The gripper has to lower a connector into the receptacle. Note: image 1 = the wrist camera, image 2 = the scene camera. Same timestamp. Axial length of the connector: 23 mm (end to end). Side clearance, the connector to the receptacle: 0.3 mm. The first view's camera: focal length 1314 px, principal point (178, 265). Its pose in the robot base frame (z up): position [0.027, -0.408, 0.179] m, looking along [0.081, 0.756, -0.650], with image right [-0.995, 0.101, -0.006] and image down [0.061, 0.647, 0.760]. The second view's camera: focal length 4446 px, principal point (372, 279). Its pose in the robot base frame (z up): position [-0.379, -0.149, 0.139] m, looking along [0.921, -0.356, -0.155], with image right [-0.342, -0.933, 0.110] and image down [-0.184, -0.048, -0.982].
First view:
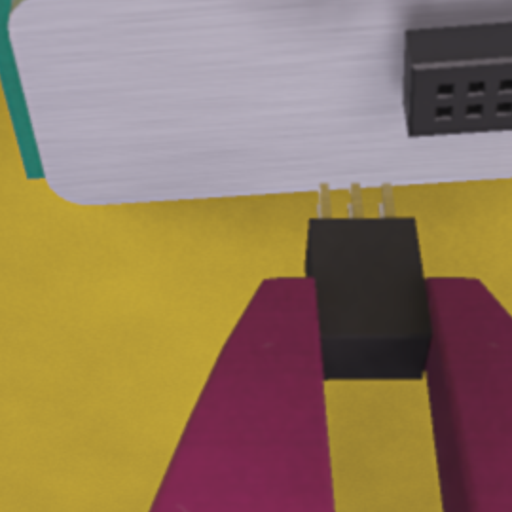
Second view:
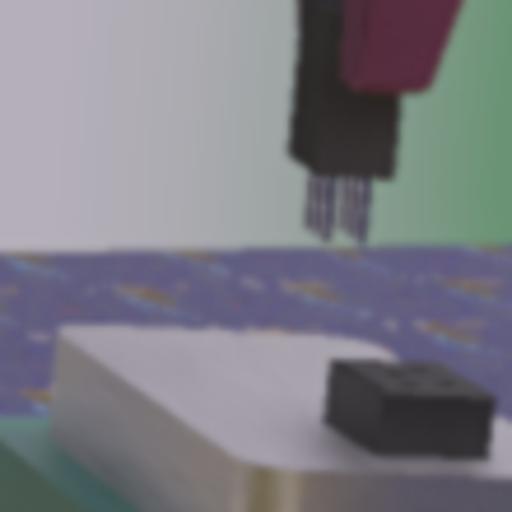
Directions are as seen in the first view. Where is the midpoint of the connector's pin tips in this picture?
(353, 196)

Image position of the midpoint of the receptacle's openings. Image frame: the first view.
(475, 100)

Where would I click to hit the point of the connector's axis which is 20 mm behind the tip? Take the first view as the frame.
(369, 339)

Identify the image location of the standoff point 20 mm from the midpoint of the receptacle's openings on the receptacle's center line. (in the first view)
(501, 228)

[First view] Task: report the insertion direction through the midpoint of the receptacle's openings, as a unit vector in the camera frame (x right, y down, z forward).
[0.01, -0.76, 0.65]

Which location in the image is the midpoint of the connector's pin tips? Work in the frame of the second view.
(334, 235)

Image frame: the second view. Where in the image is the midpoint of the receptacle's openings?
(412, 374)

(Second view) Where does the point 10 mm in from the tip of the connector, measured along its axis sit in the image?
(343, 133)

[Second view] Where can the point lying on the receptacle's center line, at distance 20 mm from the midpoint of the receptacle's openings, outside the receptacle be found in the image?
(436, 165)

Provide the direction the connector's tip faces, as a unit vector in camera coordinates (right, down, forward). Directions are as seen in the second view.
[-0.09, 0.98, 0.16]

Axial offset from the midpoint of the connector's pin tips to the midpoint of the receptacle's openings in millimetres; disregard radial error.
10 mm

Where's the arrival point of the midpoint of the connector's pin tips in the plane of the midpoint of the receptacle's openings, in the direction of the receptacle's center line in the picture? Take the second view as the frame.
(322, 342)

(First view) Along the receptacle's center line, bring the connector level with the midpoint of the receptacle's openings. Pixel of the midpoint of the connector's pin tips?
(346, 132)

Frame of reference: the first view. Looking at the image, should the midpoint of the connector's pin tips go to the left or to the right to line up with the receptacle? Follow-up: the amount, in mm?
right, 15 mm

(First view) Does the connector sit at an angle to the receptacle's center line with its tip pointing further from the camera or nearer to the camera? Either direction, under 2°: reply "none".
none

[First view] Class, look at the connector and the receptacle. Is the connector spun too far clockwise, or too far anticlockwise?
clockwise

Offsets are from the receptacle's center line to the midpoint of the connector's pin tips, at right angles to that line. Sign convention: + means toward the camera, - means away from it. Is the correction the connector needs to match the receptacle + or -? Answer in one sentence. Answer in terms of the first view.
The correction is +.

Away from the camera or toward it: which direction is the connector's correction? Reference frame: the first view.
Toward the camera.

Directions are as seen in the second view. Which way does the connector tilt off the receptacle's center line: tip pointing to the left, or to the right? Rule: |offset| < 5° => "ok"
ok
